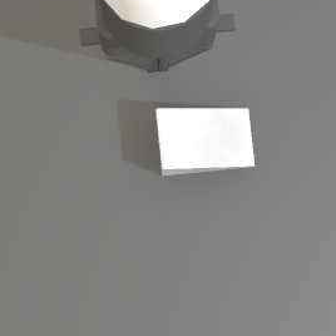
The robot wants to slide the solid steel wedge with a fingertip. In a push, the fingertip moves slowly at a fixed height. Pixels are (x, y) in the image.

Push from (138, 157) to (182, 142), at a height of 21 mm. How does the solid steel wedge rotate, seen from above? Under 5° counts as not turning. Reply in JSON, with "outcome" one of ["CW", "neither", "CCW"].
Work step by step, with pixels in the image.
In the image, it goes mostly right.
The center of mass is at (192, 141).
The push's line passes through the center of mass.
Pushing right, through the center of mass, slides it with almost no turn.
Answer: {"outcome": "neither"}
